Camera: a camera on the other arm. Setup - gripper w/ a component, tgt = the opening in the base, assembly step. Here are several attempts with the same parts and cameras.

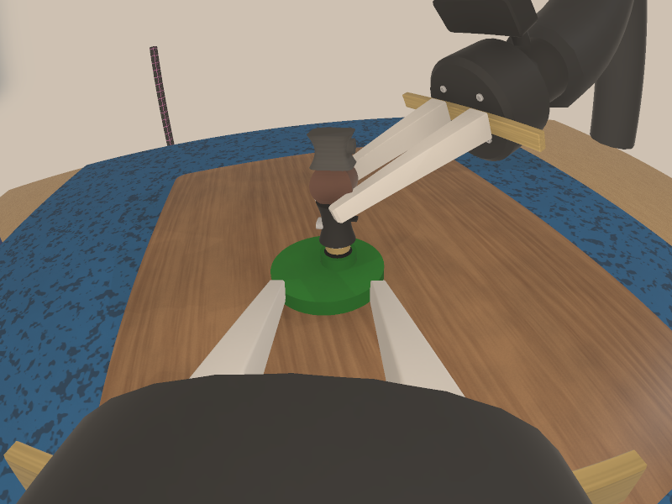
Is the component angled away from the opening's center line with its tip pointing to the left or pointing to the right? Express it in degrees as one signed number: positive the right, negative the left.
0

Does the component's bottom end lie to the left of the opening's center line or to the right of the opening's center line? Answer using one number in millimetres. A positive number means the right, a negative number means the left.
0

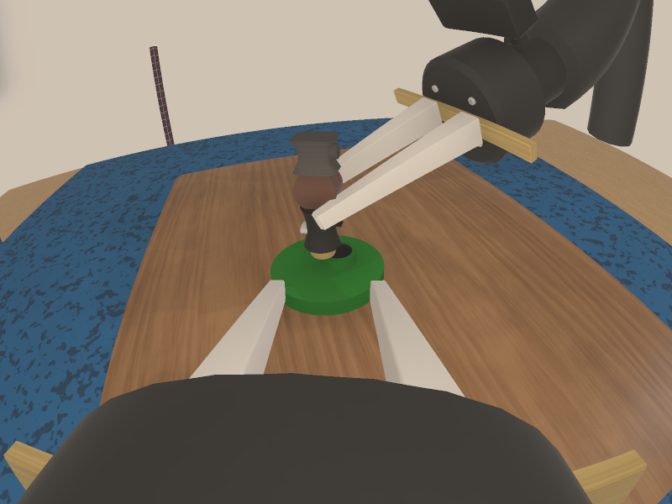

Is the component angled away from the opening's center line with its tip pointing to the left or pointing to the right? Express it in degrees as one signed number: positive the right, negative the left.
0

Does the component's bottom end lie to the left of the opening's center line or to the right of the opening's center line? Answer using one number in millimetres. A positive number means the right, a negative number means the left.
-9
